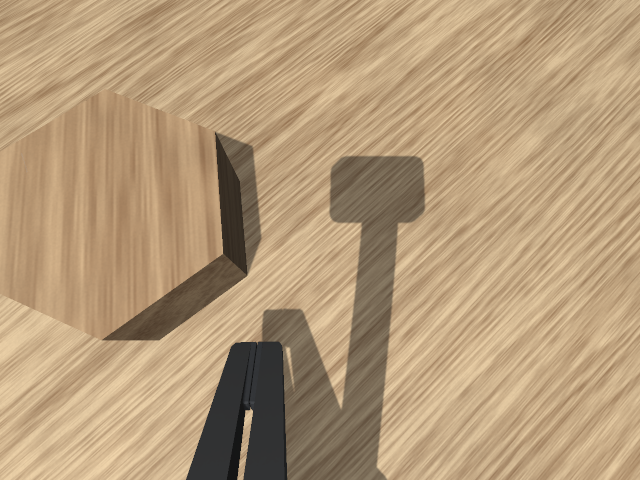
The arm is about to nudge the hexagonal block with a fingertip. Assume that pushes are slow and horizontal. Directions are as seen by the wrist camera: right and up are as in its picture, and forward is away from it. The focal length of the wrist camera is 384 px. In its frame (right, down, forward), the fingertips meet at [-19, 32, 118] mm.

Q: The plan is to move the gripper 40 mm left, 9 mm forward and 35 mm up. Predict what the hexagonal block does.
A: It slides along with almost no turn.
